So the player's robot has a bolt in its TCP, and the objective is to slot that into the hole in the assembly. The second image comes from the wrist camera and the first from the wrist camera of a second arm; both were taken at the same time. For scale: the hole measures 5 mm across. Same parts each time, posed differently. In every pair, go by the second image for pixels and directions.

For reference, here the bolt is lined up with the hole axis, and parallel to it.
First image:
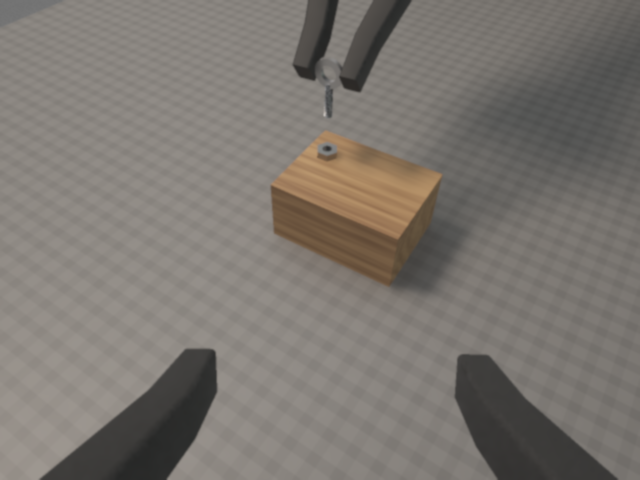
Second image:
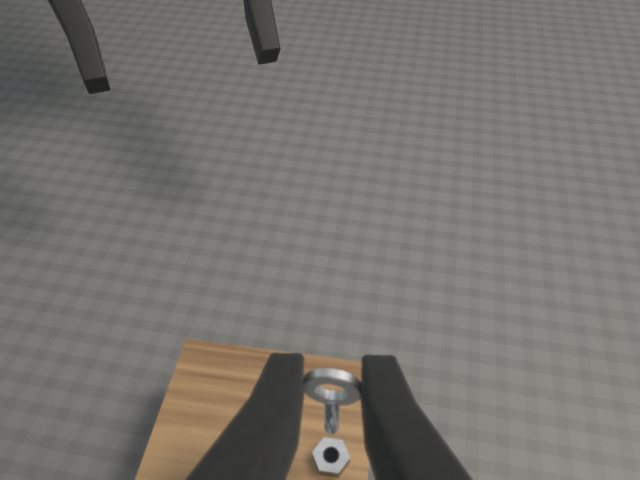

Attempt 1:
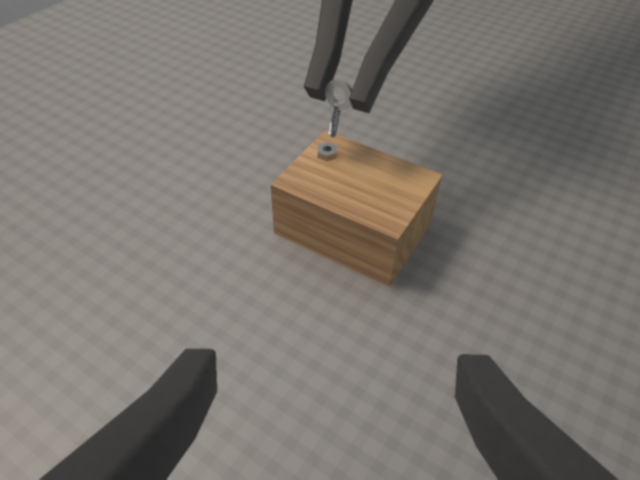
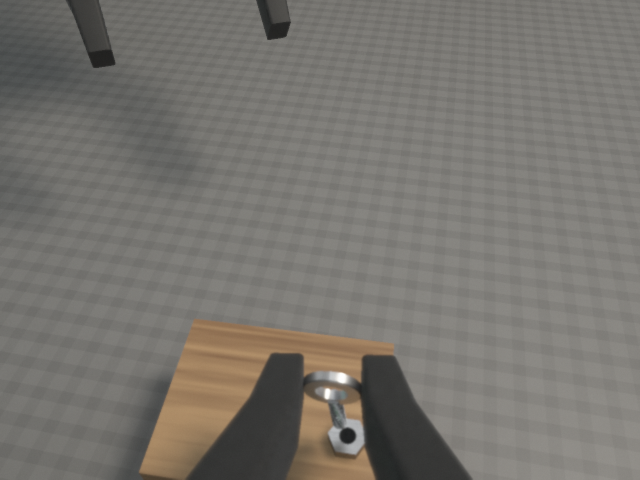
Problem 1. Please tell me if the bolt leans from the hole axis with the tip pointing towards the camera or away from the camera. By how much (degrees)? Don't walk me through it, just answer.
Away, 4°
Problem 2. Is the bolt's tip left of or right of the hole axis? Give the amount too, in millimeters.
Left, 2 mm
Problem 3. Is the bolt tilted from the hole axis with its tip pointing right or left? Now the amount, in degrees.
Right, 5°
